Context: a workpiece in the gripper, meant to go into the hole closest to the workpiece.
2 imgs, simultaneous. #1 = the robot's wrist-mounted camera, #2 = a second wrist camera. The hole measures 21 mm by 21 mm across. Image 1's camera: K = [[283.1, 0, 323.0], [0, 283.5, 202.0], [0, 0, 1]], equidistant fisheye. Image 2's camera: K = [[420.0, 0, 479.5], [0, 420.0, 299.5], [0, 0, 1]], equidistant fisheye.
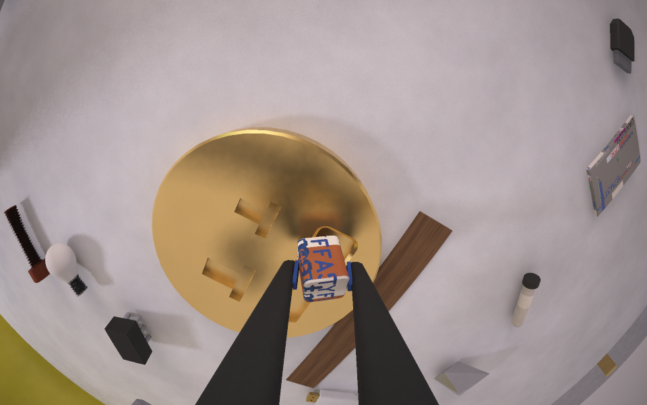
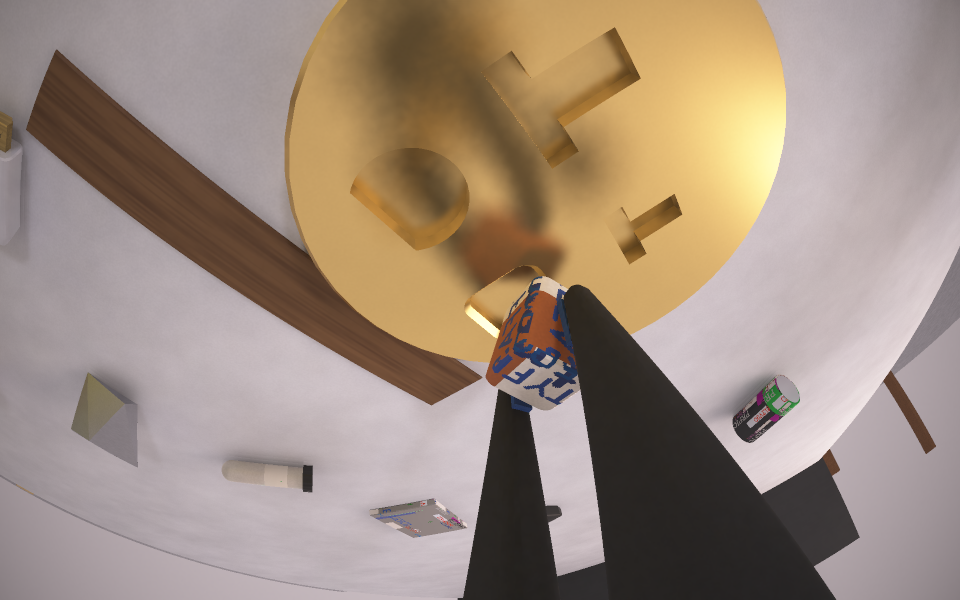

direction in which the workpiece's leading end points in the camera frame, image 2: [0.26, -0.67, 0.69]
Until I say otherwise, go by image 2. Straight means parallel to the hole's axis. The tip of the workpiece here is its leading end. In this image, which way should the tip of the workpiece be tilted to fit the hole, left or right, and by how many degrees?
Left, 23 degrees
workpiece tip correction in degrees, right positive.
-23
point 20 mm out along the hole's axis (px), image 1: (331, 272)
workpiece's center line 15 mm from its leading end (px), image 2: (542, 352)
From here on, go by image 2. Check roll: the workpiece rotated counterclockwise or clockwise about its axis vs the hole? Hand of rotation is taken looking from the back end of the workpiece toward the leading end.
counterclockwise
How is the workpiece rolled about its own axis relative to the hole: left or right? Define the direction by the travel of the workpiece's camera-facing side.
left
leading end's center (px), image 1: (317, 248)
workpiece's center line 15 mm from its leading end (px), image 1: (322, 273)
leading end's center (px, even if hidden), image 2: (551, 310)
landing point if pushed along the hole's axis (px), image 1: (317, 241)
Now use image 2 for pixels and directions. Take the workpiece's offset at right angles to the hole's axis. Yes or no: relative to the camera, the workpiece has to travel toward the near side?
No
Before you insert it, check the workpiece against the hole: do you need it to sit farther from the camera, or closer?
Farther
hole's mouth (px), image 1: (330, 250)
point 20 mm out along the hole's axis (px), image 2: (533, 360)
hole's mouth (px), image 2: (516, 305)
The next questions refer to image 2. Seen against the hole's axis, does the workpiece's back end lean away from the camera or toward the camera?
toward
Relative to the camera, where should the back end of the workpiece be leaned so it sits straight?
Away from the camera
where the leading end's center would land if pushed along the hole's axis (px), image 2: (544, 292)
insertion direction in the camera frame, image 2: [-0.17, -0.70, 0.70]
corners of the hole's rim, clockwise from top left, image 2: (465, 305), (528, 265), (563, 305), (505, 339)
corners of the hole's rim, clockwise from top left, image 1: (322, 226), (357, 243), (337, 272), (303, 257)
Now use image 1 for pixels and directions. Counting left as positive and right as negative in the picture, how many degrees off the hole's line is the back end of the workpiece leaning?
-9°
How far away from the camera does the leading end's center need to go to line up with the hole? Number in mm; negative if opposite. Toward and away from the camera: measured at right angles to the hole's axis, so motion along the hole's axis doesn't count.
5.8
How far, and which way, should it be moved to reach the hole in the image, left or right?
6.7 mm right
